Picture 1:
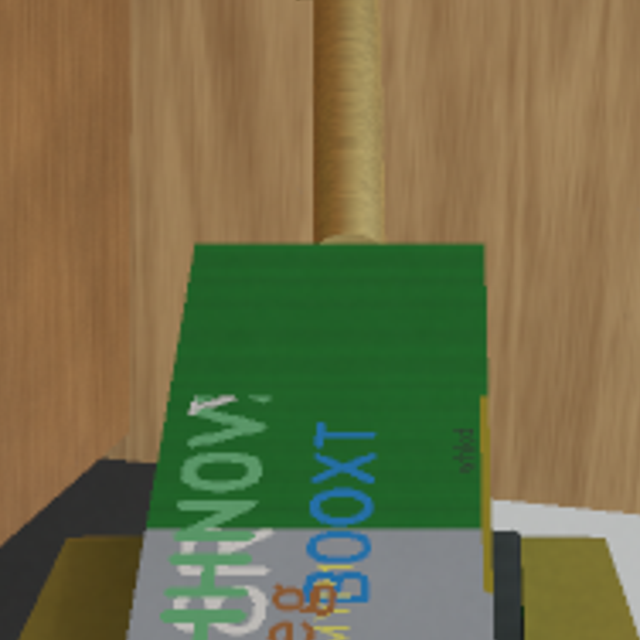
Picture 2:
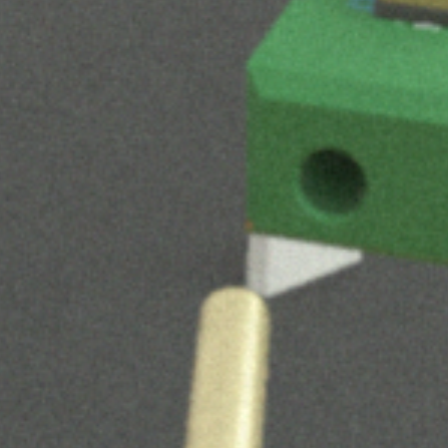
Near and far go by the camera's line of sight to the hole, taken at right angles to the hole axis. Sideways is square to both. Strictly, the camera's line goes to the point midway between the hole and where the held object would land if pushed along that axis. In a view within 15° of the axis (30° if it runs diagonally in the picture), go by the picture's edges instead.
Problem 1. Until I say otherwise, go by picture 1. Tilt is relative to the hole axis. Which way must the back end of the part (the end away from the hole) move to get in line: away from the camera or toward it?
Away from the camera
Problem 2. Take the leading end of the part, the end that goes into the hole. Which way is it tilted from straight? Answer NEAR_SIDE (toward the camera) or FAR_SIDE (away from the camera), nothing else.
FAR_SIDE
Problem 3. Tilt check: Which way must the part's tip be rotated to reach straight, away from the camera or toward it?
The tip must be rotated 14° toward the camera.
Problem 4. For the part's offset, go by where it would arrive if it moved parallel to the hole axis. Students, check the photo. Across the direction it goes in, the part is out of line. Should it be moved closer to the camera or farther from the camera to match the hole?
Closer
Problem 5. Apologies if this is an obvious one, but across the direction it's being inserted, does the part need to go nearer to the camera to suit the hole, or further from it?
nearer
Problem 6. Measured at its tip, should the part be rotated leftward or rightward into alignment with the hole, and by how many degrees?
Leftward, 3°
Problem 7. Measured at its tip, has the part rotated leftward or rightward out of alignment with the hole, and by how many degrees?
Rightward, 3°
